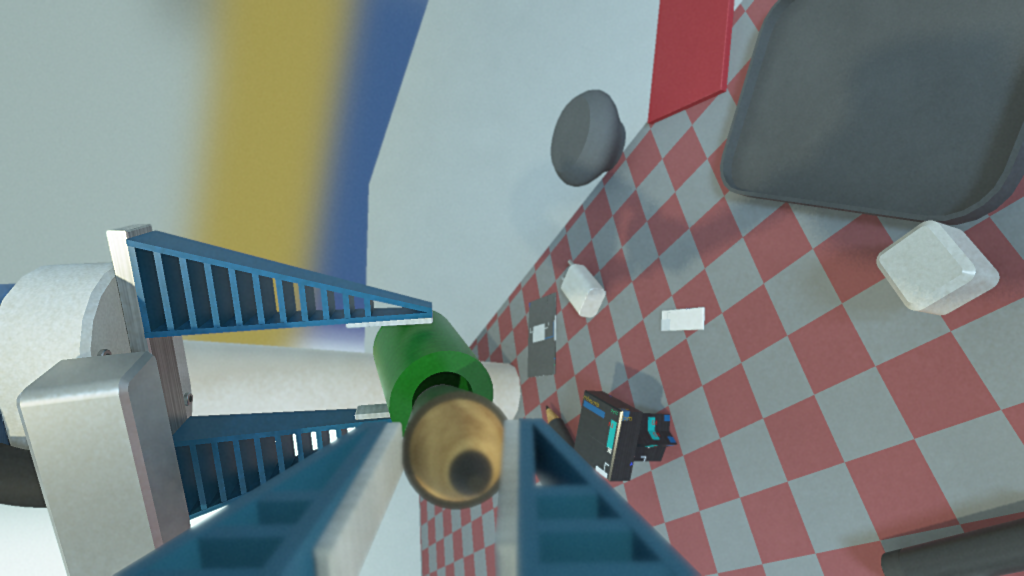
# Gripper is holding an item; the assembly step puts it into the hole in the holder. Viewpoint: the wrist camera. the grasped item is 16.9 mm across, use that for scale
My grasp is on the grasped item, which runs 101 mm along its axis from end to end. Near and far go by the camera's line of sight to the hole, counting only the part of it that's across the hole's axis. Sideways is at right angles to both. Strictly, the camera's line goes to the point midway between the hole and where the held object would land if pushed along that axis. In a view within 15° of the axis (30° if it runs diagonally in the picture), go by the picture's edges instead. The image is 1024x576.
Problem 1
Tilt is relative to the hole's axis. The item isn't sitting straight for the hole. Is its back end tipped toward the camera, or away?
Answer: Toward
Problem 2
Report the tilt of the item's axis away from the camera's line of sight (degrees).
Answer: 4
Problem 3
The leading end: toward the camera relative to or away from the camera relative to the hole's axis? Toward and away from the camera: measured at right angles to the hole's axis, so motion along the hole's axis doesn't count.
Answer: Toward
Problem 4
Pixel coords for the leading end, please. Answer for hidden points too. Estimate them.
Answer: (441, 414)
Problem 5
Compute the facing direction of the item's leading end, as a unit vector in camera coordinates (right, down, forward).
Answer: [-0.16, 0.16, 0.97]
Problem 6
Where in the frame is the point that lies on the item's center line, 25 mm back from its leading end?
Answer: (445, 421)
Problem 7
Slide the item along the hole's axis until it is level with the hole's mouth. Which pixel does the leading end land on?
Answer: (434, 398)
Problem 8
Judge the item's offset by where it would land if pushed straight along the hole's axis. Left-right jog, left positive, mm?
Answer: -2 mm
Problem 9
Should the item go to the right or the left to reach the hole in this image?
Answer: The right
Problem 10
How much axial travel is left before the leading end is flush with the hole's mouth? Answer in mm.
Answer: 11 mm
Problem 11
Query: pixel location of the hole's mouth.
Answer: (443, 400)
